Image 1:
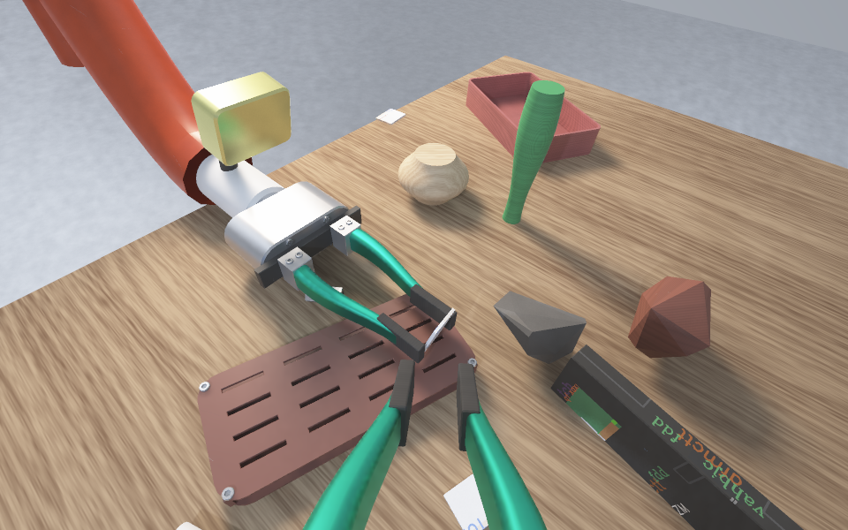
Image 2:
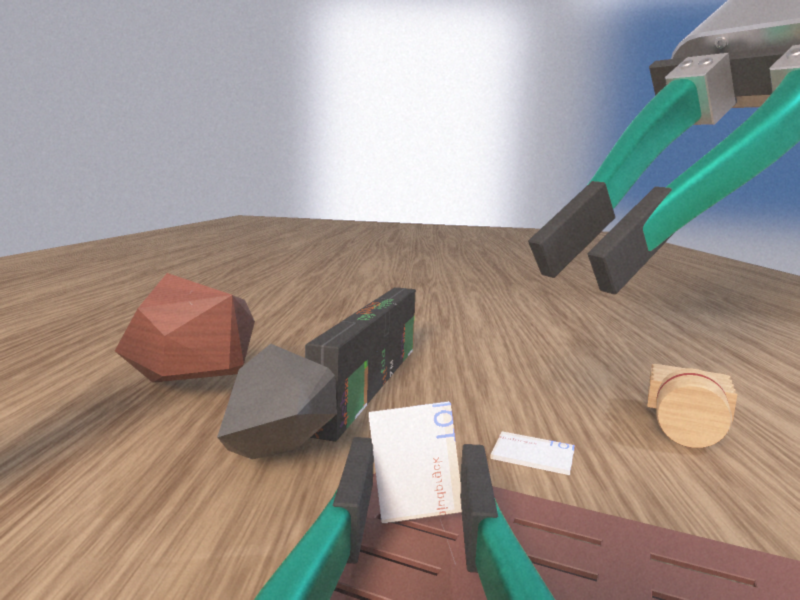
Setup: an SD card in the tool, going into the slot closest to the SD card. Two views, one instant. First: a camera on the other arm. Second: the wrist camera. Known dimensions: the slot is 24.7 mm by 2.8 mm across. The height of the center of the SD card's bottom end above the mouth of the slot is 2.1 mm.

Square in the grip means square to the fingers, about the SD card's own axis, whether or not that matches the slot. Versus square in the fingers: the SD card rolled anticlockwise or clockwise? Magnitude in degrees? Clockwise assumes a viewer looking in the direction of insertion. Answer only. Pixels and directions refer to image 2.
anticlockwise, 5.6°
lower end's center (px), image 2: (422, 516)
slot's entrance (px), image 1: (427, 343)
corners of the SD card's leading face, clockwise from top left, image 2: (381, 521), (462, 509), (463, 512), (381, 523)
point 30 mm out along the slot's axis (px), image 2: (420, 429)
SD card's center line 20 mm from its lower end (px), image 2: (414, 448)
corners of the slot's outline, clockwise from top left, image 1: (410, 350), (442, 334), (444, 337), (412, 353)
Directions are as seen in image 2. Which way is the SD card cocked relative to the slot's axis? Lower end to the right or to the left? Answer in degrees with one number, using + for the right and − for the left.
10.0
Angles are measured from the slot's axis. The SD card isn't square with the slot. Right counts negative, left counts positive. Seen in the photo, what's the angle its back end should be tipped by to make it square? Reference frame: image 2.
-10.0°
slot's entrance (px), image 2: (415, 525)
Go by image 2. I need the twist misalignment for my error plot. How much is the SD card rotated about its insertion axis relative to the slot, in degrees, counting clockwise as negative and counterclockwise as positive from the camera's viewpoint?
26.2°
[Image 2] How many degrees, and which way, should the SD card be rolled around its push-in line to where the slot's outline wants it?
26.2° clockwise.
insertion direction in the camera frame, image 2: [-0.04, 0.98, 0.21]
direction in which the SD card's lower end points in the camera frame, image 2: [0.12, 0.99, -0.02]
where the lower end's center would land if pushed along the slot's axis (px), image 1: (427, 347)
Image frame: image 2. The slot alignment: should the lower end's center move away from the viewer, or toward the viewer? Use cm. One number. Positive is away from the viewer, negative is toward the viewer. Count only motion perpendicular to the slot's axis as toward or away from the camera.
-0.2
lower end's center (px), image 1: (427, 345)
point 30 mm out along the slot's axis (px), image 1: (430, 318)
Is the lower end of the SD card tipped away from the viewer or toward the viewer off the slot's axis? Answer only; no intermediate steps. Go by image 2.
toward
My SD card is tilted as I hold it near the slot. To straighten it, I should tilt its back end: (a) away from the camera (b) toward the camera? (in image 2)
b
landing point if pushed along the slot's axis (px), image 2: (422, 523)
